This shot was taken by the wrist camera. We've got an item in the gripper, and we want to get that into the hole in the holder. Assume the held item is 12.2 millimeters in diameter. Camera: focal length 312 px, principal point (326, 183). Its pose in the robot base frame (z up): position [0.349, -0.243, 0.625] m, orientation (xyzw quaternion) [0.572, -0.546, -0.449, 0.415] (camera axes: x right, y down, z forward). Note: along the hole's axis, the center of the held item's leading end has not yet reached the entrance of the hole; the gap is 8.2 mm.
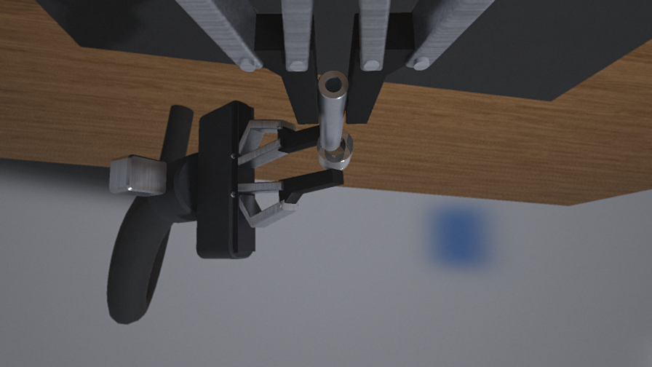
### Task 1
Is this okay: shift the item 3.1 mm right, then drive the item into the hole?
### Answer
Yes. It's already straight, so go ahead.

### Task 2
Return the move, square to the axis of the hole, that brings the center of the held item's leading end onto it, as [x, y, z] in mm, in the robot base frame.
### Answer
[0.0, -3.1, -0.3]

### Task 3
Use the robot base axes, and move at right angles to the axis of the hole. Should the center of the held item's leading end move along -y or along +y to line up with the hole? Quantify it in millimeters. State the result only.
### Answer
-y, 3.1 mm

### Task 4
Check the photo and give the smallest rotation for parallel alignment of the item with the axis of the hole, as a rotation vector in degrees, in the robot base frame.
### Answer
[0, 0, 0]

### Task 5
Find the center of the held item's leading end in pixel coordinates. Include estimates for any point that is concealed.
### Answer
(330, 141)

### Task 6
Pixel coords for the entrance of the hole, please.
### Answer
(335, 145)

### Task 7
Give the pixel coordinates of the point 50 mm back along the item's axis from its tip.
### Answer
(332, 106)

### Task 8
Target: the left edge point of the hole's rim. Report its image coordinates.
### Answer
(324, 144)

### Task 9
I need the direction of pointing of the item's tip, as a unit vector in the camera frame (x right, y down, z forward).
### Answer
[0.00, 0.17, 0.98]

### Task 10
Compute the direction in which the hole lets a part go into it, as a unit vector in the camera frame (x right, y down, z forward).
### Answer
[0.01, 0.17, 0.99]

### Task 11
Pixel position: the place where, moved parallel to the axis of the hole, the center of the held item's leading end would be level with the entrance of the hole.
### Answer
(330, 145)

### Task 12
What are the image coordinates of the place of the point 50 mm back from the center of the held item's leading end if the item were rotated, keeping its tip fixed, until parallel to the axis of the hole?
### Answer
(331, 107)
